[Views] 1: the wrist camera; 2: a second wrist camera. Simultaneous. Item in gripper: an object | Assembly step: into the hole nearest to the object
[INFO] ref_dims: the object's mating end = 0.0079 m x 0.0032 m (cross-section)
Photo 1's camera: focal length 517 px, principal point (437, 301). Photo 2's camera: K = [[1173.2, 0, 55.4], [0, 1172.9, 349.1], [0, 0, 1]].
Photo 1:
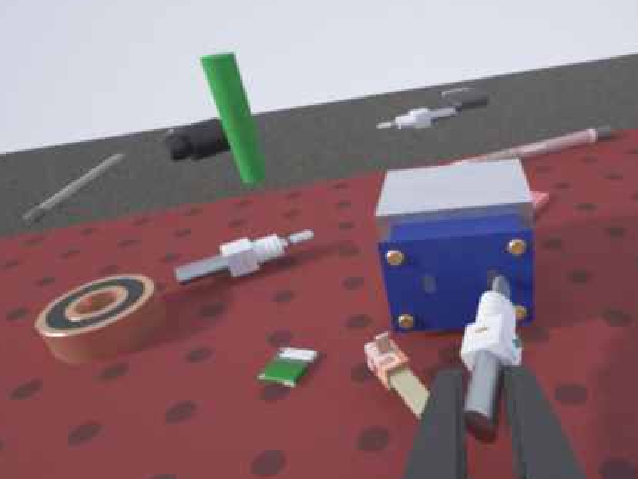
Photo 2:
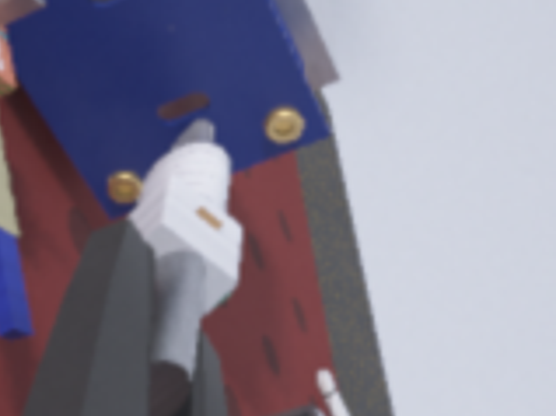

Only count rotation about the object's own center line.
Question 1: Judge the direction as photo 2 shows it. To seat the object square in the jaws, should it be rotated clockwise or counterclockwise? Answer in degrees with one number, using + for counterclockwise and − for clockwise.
-24

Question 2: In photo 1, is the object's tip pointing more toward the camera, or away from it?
away

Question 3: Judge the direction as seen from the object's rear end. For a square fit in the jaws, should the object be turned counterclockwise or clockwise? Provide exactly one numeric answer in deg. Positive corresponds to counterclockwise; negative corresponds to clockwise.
-24

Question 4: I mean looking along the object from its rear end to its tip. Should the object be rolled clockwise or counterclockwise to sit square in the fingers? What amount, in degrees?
24° clockwise

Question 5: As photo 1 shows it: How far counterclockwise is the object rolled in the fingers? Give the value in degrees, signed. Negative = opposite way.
24
